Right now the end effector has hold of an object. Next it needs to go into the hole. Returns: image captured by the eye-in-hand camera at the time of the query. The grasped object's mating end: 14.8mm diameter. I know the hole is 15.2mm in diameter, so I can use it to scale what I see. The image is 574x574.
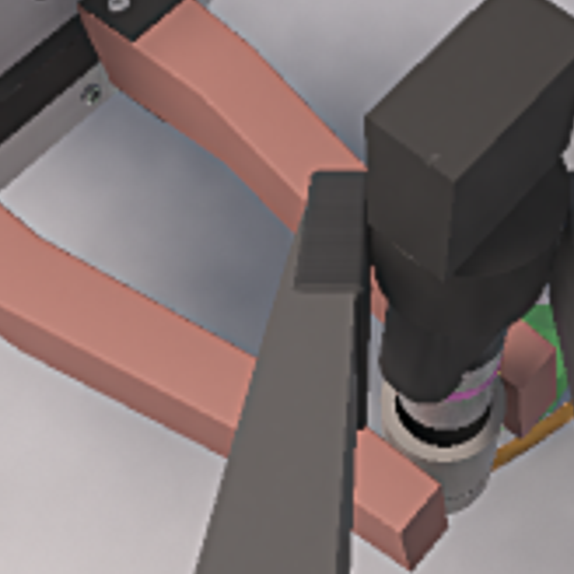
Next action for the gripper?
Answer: It's lined up and straight, so slide it straight in.
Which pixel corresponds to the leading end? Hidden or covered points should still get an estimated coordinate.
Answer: [444, 383]
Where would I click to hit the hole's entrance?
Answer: [443, 400]
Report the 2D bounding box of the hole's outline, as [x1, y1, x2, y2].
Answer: [394, 354, 491, 447]
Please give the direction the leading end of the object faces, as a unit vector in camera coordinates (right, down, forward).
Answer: [-0.01, 0.48, 0.88]
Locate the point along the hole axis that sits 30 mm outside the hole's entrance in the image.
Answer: [450, 325]
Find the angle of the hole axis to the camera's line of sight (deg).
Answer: 20°
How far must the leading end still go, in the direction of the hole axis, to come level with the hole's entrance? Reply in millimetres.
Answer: 7.4 mm
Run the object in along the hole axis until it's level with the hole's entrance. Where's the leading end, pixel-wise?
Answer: [443, 399]
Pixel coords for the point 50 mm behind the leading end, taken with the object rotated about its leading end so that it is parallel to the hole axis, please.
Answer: [460, 232]
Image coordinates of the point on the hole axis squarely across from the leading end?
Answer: [444, 383]
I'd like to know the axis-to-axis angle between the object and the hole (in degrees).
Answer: 1°
